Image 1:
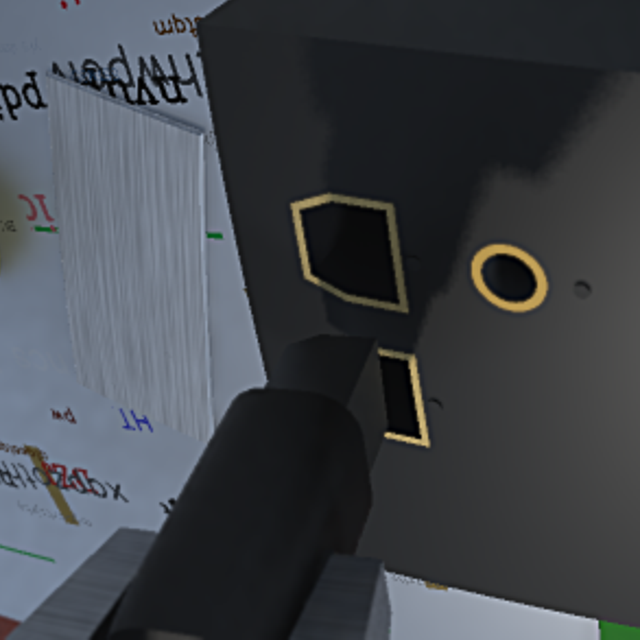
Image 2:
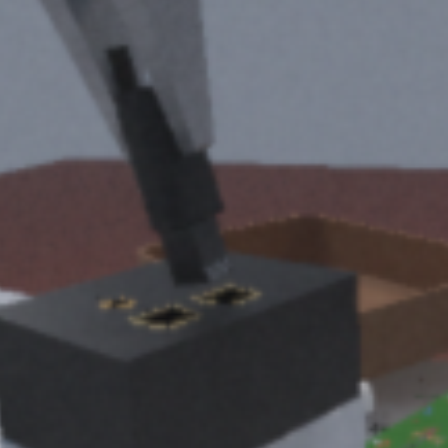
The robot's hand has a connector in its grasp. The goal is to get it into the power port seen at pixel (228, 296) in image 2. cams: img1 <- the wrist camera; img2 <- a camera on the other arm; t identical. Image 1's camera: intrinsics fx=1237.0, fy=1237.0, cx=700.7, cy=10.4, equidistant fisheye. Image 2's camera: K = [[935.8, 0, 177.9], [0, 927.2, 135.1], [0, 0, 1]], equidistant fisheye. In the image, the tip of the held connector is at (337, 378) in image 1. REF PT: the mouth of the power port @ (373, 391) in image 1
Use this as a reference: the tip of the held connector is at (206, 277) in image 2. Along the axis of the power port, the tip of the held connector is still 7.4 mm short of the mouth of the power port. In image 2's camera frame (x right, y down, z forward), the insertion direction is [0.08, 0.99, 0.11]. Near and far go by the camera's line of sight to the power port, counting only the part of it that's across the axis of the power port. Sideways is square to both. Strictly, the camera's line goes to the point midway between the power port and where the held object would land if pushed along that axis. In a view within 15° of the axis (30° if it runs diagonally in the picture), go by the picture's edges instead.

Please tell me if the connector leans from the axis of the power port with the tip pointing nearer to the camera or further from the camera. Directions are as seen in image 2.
nearer

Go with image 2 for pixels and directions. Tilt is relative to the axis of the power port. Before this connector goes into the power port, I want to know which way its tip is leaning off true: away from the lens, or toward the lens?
Toward the lens

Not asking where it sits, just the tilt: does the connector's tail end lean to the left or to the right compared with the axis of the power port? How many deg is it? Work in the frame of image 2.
left, 13 degrees

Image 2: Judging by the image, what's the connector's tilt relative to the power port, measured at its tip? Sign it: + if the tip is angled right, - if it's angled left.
13°

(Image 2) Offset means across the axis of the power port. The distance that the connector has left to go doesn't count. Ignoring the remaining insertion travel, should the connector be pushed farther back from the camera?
Yes.

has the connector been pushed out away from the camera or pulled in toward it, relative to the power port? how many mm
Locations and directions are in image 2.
pulled in toward the camera, 6 mm
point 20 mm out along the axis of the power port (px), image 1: (304, 492)
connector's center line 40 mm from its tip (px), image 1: (237, 599)
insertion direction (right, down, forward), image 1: [0.22, -0.38, 0.90]
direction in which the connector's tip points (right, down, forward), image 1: [0.01, -0.30, 0.96]
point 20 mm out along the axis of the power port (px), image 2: (223, 226)
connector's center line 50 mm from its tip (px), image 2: (152, 101)
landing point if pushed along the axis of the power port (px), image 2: (208, 303)
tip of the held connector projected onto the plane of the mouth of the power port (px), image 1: (362, 344)
